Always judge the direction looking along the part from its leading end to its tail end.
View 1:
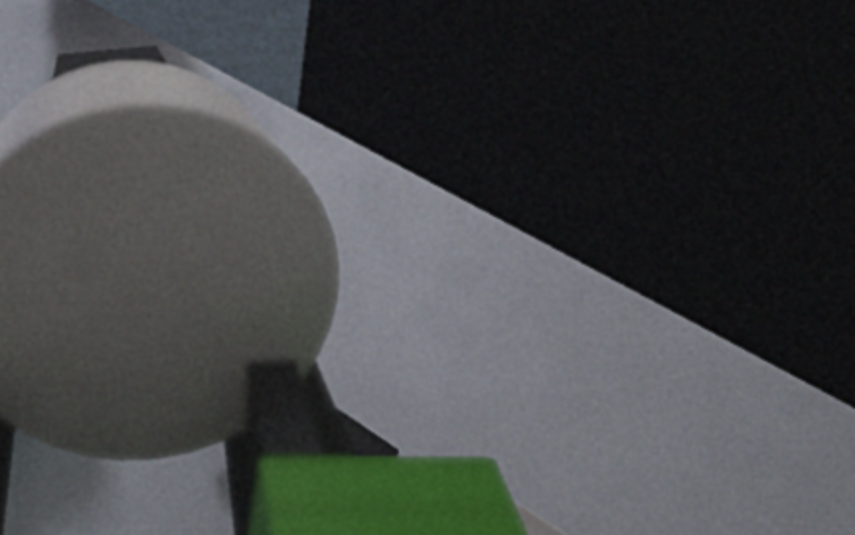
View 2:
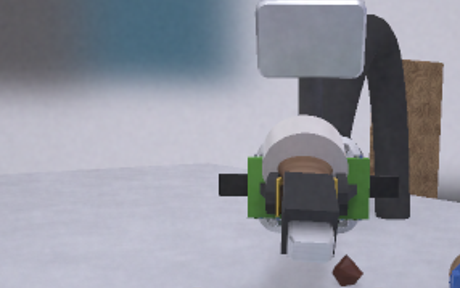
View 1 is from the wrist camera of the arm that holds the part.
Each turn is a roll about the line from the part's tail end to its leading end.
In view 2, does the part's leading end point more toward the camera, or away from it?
Toward

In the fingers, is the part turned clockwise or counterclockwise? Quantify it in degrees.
Clockwise, 4.6°
